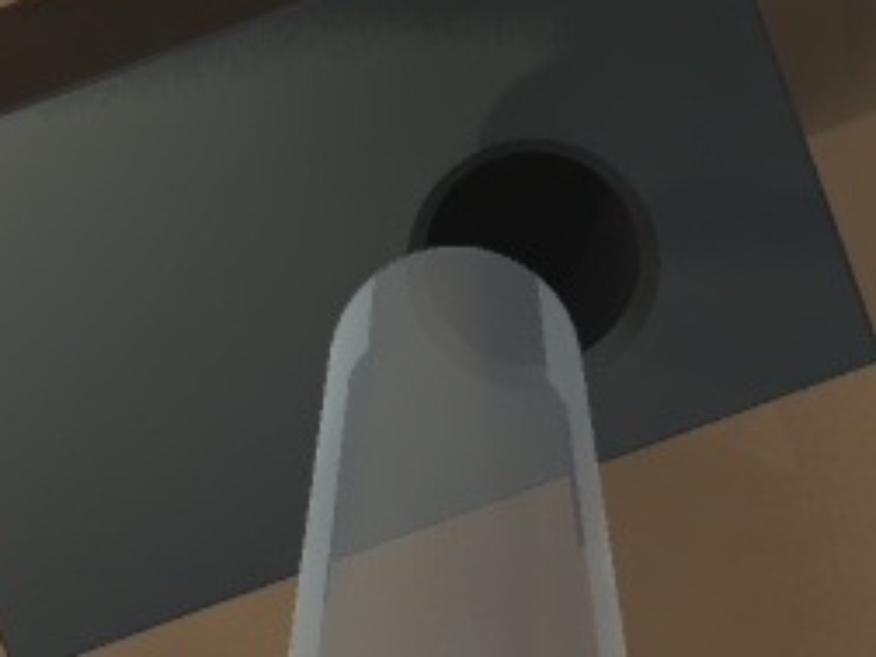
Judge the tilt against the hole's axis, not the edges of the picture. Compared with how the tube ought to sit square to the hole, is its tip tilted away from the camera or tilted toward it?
Toward it

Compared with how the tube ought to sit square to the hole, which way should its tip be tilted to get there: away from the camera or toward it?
Away from the camera

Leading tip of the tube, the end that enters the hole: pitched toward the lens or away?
Toward the lens

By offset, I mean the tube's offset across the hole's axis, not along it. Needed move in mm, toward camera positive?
-3.5 mm

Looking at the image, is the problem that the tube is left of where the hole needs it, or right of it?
It's left of it.

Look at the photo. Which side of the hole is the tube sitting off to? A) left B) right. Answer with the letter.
A
